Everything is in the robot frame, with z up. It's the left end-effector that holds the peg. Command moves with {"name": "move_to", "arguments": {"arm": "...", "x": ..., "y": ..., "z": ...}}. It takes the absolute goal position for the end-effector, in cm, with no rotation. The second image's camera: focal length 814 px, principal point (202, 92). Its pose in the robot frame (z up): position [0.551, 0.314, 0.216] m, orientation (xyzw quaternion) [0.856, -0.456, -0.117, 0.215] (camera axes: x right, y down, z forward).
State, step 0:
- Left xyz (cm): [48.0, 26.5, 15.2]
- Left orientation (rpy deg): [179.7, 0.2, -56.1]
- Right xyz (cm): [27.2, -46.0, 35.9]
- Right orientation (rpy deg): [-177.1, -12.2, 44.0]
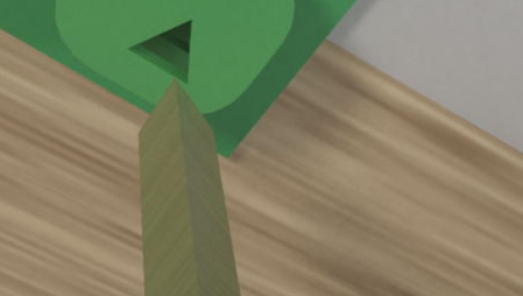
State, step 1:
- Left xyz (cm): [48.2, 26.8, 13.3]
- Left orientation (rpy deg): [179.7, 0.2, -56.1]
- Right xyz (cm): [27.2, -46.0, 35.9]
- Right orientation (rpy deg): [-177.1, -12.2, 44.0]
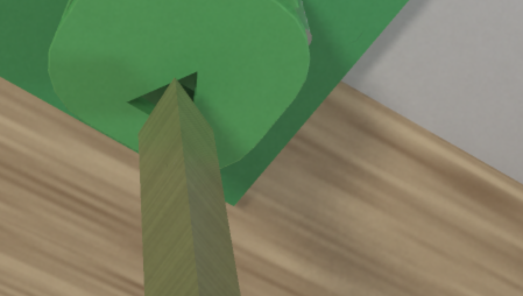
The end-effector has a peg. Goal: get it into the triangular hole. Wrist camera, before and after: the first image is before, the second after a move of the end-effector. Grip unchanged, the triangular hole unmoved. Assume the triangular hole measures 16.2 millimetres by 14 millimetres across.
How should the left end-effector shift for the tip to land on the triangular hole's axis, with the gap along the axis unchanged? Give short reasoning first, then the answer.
Now at [48.2, 26.8, 13.3]
Move by [-0.1, 0.0, 0.0]
x: 48.2 - 0.1 = 48.1
y: 26.8 + 0.0 = 26.8
z: 13.3 + 0.0 = 13.3
=> {"name": "move_to", "arguments": {"arm": "left", "x": 48.1, "y": 26.8, "z": 13.3}}
